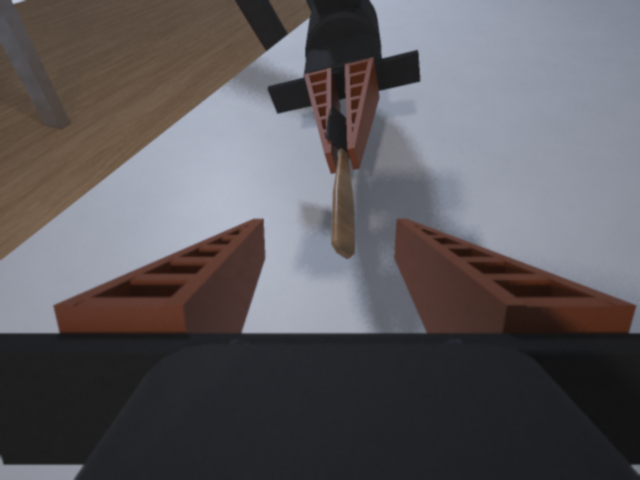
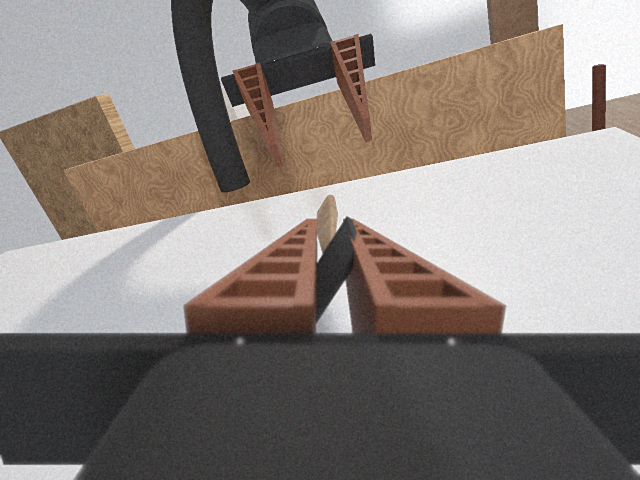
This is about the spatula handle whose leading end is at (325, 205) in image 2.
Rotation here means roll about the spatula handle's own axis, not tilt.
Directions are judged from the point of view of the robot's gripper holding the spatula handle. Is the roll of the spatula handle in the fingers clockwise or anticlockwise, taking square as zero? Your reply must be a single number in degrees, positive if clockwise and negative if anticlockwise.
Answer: 31

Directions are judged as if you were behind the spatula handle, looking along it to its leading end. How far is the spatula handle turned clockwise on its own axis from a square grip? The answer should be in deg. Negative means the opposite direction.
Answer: 31
